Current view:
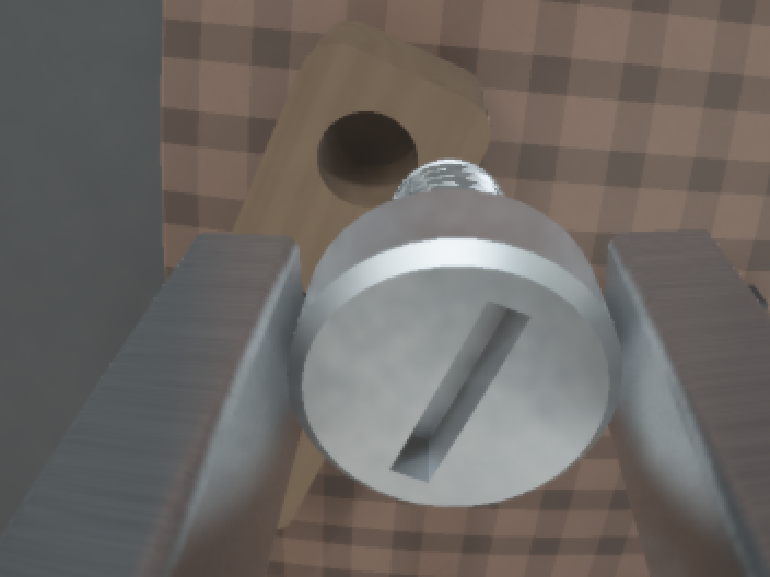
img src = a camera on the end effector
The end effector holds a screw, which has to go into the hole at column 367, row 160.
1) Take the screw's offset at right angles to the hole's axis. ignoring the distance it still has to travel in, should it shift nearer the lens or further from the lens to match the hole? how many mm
further from the lens, 3.1 mm
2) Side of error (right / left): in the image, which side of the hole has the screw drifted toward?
Right
